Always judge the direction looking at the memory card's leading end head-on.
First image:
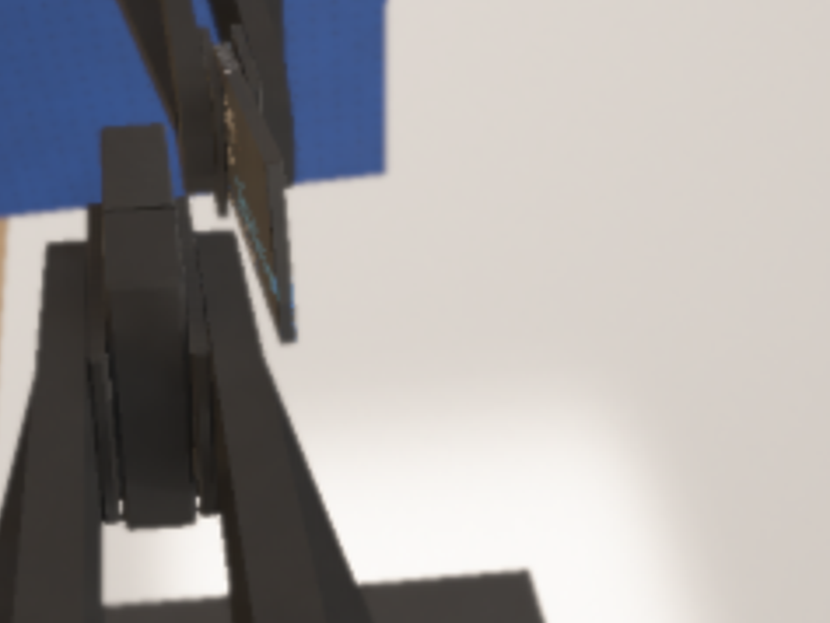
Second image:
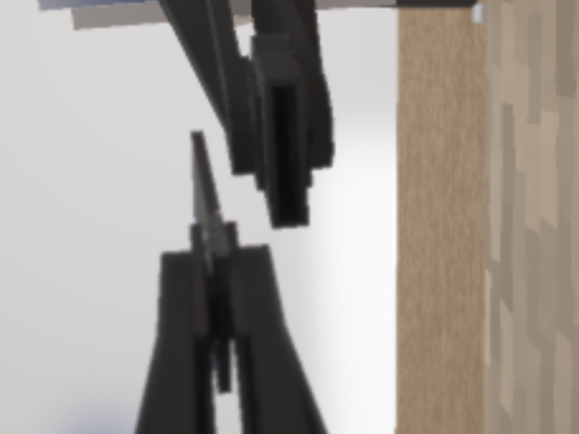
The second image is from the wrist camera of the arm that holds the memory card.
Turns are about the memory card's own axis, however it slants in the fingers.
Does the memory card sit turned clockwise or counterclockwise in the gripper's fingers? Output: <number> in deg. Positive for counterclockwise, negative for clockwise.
3
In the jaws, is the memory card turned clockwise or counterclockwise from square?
Counterclockwise
